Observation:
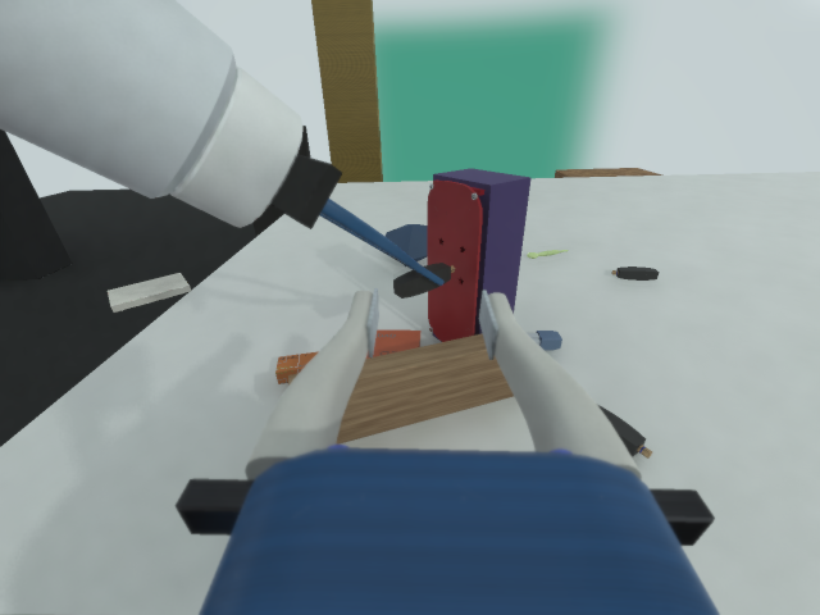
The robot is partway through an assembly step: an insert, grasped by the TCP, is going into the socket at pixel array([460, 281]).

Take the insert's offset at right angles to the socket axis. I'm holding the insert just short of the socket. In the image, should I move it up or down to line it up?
down
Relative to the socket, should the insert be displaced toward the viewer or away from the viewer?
Away from the viewer
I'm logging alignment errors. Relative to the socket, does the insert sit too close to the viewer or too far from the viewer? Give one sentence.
It sits too close to the viewer.
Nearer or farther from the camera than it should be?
nearer
